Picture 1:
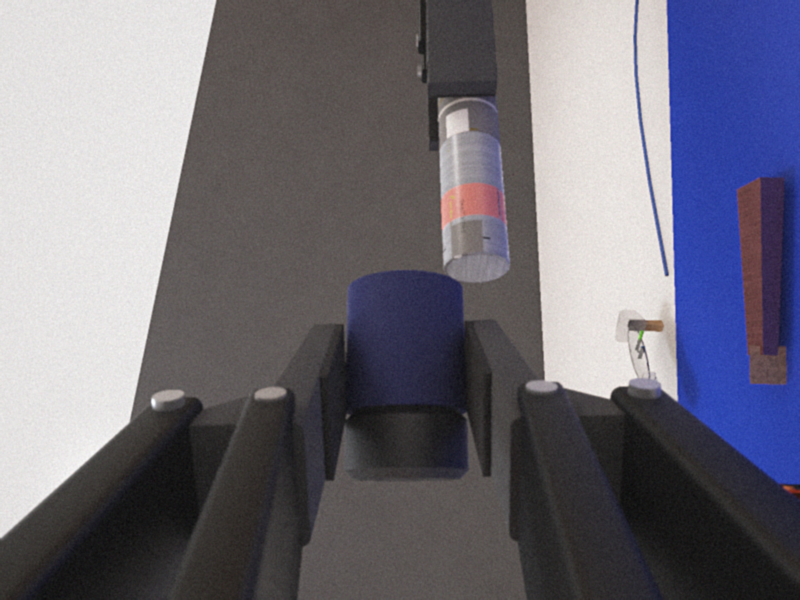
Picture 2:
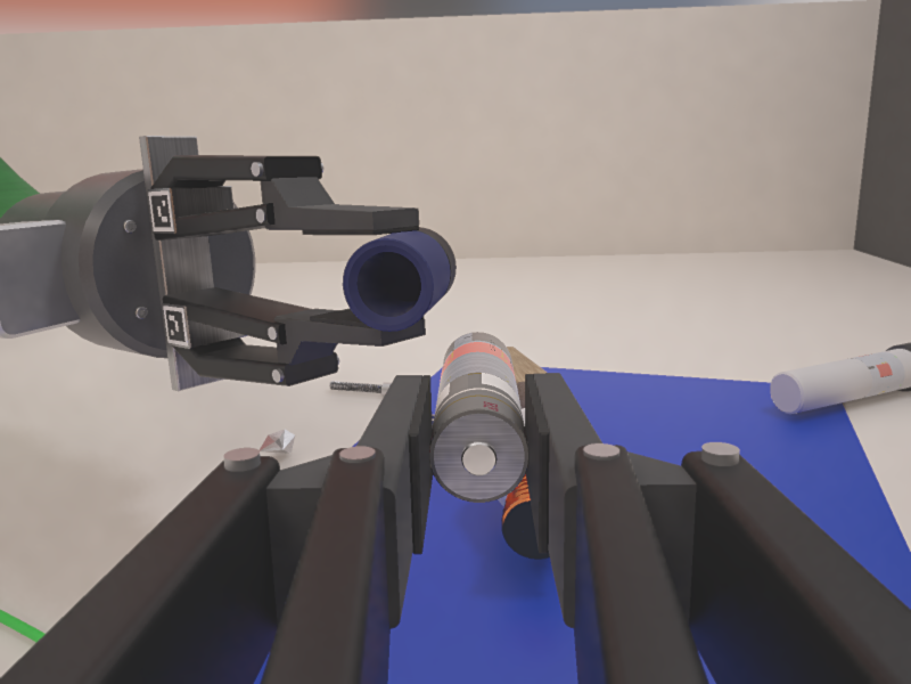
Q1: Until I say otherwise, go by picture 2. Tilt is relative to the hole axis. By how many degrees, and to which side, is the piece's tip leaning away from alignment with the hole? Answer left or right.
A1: 8 degrees, left

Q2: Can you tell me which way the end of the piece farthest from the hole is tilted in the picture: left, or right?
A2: Right

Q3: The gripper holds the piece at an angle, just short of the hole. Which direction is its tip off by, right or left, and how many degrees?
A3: Left, 8 degrees

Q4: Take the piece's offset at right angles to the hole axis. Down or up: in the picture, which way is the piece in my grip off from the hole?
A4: down

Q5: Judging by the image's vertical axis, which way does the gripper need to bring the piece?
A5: Up

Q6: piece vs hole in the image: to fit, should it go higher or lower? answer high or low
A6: high

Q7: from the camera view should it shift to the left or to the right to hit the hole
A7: to the left

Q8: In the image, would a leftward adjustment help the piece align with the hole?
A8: Yes

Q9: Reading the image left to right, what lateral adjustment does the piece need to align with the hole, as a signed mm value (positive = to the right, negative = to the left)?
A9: -27.9 mm
